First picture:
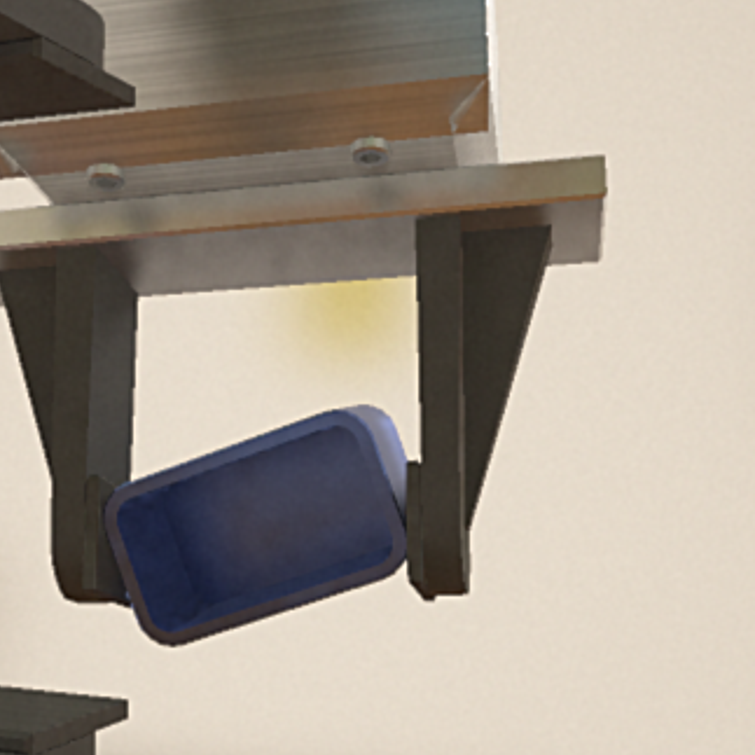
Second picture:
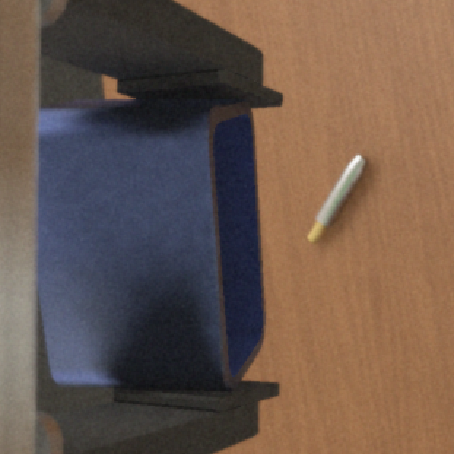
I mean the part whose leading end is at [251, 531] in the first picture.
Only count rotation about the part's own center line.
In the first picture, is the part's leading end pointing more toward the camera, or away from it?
Toward
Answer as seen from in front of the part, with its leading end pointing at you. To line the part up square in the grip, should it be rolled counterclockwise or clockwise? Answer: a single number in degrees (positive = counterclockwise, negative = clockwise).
-17
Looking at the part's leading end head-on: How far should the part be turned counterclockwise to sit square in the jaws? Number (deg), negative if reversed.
-17
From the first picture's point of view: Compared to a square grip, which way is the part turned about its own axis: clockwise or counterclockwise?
Counterclockwise
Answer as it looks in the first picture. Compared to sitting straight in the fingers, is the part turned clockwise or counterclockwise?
Counterclockwise
